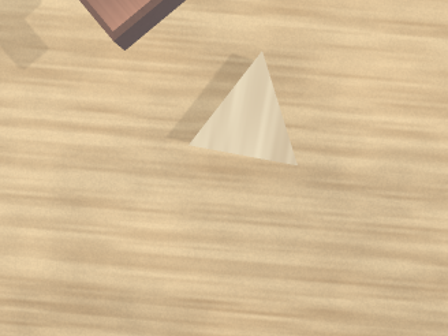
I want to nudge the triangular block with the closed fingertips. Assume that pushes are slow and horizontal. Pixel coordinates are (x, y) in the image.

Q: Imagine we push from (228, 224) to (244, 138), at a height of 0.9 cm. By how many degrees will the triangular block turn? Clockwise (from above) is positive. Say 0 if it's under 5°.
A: 0
